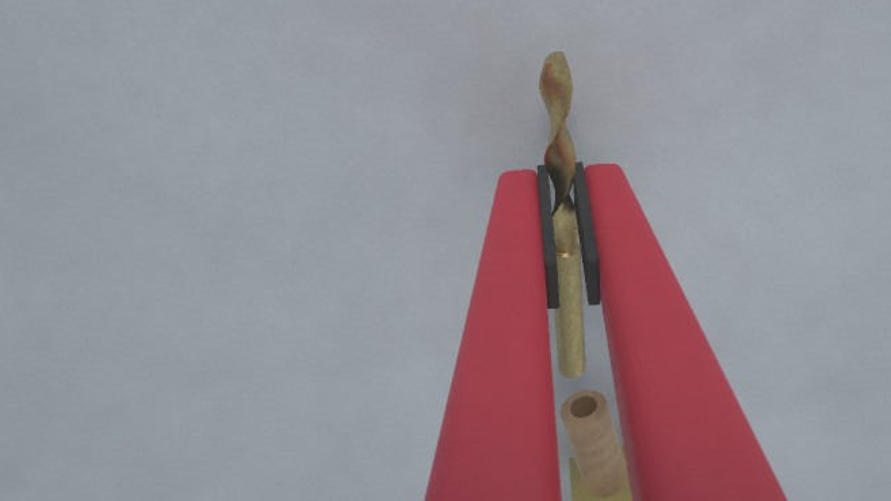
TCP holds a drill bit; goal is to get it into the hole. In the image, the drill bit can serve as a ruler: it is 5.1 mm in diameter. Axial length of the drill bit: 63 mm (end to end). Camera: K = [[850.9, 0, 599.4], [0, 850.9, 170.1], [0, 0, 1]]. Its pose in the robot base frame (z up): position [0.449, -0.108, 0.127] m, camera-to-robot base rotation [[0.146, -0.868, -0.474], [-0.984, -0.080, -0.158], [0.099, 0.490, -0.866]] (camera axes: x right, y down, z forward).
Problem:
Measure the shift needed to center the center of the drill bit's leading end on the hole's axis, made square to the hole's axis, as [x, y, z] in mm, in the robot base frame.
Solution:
[0.0, 0.1, -0.1]
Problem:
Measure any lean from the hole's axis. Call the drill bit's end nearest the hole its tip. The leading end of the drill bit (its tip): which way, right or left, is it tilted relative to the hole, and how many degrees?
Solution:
Left, 10.4°
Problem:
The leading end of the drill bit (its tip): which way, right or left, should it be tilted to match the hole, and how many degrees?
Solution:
Right, 10.4°
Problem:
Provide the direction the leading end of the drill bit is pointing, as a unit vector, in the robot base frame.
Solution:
[-0.98, -0.17, -0.01]
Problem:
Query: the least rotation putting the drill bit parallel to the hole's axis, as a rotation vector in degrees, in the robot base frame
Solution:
[0, 0, 11]
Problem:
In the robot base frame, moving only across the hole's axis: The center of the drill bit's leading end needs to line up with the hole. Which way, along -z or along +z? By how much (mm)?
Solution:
-z, 0.1 mm
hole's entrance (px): [583, 406]
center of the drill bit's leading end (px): [572, 369]
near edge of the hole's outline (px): [586, 416]
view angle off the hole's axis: 45.4 deg
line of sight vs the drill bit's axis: 46.9 deg
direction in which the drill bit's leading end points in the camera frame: [0.03, 0.87, 0.50]
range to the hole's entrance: 17.0 cm
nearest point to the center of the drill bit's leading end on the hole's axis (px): [571, 369]
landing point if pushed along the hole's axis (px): [583, 407]
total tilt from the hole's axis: 10.5 deg
